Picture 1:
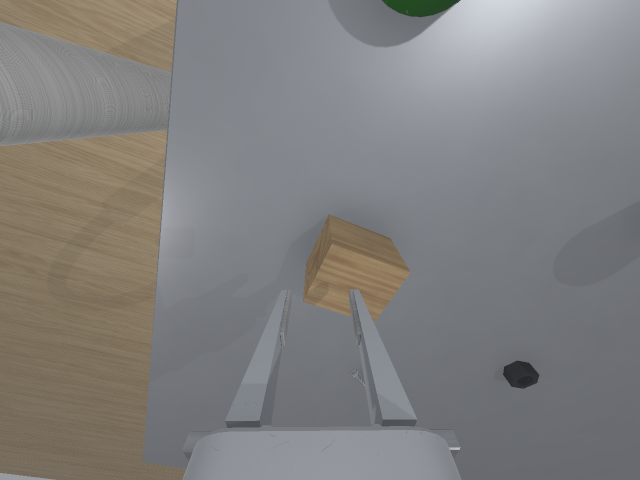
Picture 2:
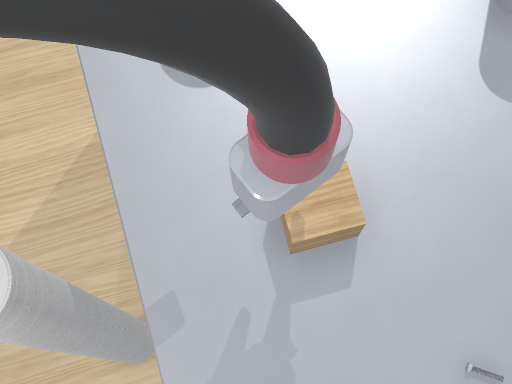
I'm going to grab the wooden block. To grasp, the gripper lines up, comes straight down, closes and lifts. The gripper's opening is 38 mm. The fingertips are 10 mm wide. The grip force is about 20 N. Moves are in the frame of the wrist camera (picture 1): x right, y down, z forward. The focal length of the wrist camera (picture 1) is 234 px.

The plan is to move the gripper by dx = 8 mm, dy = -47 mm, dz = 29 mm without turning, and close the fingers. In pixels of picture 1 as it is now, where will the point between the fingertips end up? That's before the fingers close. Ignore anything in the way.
(330, 226)

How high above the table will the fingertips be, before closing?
35 mm

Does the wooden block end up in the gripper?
No.

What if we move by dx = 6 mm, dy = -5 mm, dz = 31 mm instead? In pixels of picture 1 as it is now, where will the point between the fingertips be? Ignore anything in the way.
(328, 279)

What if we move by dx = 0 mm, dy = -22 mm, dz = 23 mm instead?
(320, 259)

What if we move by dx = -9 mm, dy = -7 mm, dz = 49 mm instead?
(309, 274)

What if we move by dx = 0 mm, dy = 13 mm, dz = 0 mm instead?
(320, 314)

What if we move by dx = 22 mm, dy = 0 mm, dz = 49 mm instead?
(345, 281)

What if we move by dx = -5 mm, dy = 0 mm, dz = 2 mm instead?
(312, 294)

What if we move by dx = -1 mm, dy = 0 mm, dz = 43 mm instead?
(318, 282)

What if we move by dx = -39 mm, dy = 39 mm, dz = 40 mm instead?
(272, 330)
